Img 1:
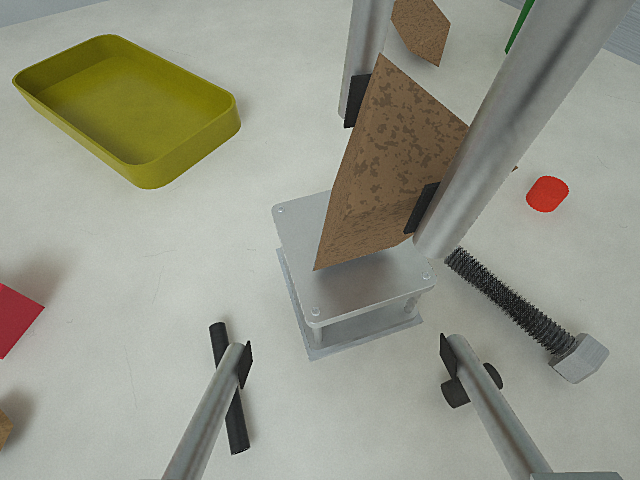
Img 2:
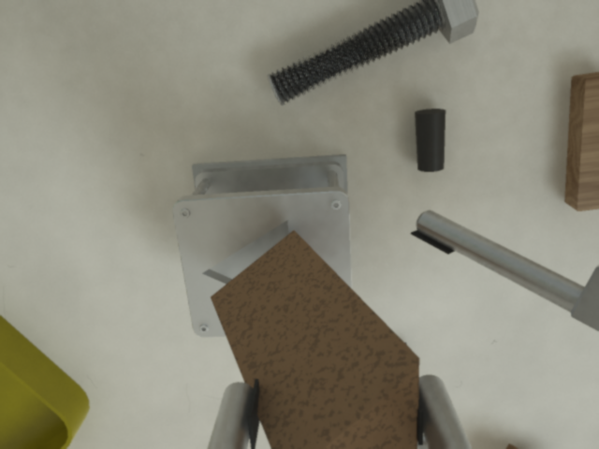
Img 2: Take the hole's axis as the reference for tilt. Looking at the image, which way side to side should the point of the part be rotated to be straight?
Right
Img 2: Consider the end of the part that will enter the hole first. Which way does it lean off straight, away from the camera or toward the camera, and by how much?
Away from the camera, 5°
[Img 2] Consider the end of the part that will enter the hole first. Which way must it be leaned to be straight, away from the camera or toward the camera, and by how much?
Toward the camera, 5°
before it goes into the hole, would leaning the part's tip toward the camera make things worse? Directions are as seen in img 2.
no
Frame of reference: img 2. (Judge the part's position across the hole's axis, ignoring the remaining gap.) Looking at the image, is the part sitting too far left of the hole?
No
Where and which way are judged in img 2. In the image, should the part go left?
Yes
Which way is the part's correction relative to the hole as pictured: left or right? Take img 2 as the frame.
Left
